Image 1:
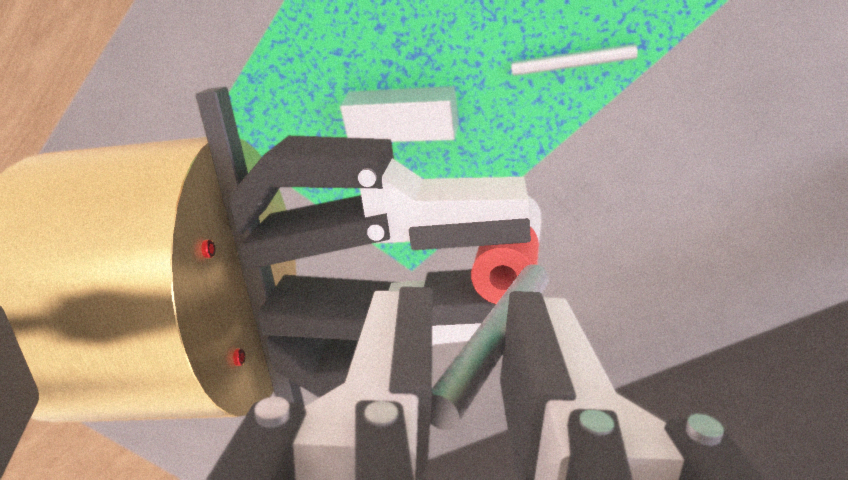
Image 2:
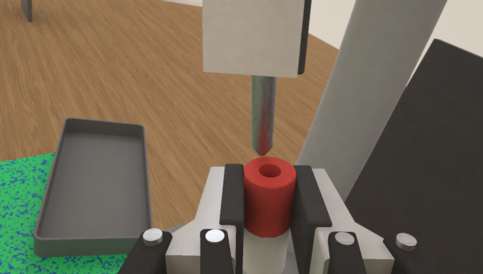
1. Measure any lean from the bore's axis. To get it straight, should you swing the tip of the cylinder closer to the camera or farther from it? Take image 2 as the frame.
closer
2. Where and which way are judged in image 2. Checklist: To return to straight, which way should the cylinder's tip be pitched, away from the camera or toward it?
The tip should be pitched 14° toward the camera.
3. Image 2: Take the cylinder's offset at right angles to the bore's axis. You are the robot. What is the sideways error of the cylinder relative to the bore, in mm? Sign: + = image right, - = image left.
-3 mm
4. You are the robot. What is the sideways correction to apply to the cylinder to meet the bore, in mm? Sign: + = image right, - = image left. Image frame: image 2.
+3 mm
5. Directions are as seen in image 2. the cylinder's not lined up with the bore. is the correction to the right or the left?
to the right
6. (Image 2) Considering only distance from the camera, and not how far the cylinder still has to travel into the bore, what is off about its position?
It is too far from the camera
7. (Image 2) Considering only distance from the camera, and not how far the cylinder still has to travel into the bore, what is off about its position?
It is too far from the camera
